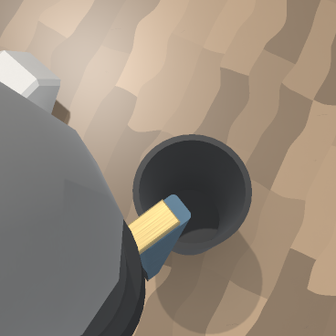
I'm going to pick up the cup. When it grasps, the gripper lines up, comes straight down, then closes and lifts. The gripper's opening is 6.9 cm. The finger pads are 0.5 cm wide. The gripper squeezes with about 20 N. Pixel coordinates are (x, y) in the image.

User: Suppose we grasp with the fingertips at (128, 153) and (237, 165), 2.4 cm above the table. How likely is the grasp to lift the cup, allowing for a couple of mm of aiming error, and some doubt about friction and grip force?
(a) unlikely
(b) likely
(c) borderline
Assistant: a
